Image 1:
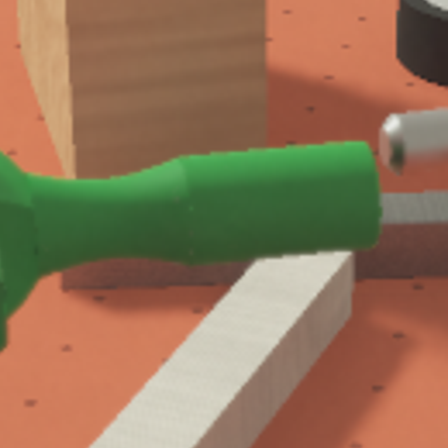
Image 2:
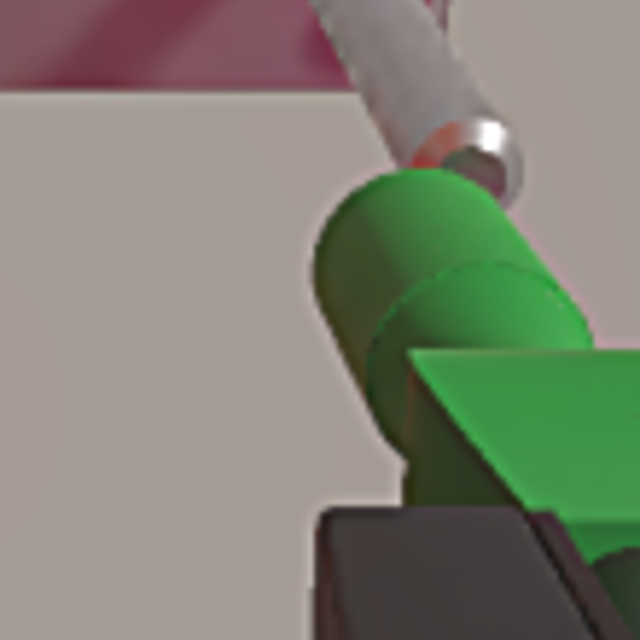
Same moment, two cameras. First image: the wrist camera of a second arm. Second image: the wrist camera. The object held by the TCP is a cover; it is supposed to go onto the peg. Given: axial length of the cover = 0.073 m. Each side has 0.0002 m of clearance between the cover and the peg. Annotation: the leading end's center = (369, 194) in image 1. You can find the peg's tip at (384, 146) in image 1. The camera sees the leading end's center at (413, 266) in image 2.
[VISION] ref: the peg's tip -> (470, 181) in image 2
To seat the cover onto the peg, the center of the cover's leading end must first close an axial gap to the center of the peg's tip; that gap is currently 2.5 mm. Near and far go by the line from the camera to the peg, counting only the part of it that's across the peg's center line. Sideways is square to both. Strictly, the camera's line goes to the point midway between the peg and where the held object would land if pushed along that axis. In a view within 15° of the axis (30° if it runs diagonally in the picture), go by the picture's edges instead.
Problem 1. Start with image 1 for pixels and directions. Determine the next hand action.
Tilt the cover's back end 4° toward the camera, pivoting on its leading end. Move the cover 4 mm up in the image and 2 mm away from the camera. Then slide it straight on.
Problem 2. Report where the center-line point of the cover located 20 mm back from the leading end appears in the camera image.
(153, 214)
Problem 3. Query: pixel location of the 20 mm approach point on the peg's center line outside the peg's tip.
(173, 171)
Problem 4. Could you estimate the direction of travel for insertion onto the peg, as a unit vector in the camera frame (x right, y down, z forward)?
[0.96, -0.15, 0.23]
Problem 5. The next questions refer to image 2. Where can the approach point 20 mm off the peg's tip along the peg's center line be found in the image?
(558, 329)
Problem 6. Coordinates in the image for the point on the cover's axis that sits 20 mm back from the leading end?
(493, 394)
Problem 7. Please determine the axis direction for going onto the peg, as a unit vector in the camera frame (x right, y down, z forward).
[-0.01, -0.38, 0.92]
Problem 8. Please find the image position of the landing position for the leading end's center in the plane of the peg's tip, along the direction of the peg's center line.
(404, 249)
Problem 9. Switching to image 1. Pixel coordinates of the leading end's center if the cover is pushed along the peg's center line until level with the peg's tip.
(395, 191)
